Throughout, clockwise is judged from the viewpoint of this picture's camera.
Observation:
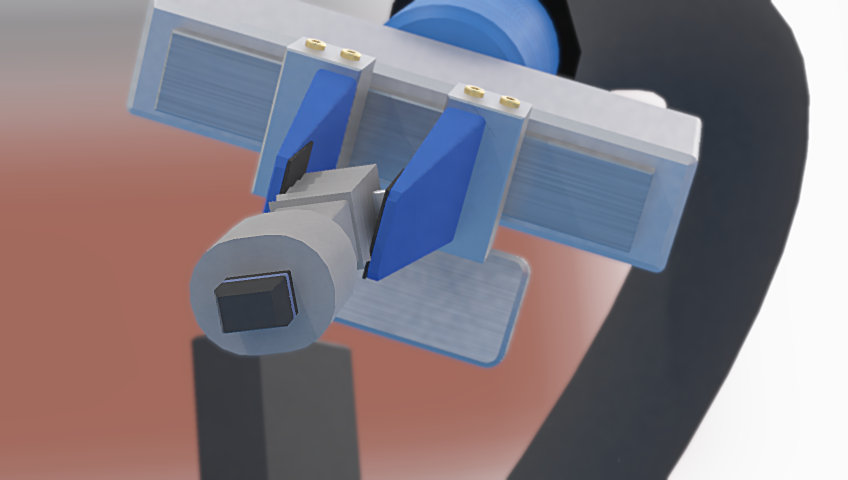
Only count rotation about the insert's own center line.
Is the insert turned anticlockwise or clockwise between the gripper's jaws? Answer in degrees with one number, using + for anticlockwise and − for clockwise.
+24
